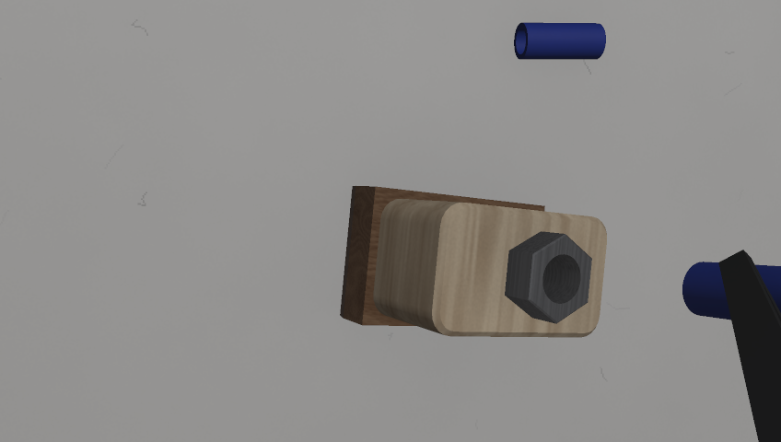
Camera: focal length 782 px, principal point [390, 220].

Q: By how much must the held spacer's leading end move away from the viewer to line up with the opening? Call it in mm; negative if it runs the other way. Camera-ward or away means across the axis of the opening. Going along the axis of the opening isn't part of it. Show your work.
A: Tip at [702, 288], opening at [562, 279]
Gap along the axis ≈ 42.5 mm
Pushed straight in, it lands at [558, 266]
Its miss has a component of 5.3 px toward the viewer
Scale that way ≈ 3.07 px/mm
Offset = 5.3 / 3.07 = 1.7 mm
So: 1.7
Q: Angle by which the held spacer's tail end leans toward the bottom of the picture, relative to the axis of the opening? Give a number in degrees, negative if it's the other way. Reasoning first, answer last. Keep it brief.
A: Tip at [702, 288]
10 mm back along its center line: [744, 292]
If it were straight, that would be at [746, 295]
The difference has a component of 2.3 px toward the top of the picture
At about 5.3 px/mm, that's 2.3 / 5.3 = 0.4 mm
Its tail end leans asin(0.4 / 10) = 2° that way, so its tip points toward the bottom of the picture
So: -2
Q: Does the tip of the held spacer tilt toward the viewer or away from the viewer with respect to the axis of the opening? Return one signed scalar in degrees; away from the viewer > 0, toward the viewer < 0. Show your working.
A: If it were straight, the held spacer would be seen about 52° from end-on
It's seen about 47° from end-on
Its tail end leans 52 - 47 = 5° toward the viewer, so its tip points away from the viewer
So: 5
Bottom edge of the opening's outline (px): [558, 303]
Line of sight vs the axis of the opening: 42°
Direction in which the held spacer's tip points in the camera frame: [-0.42, 0.00, 0.91]
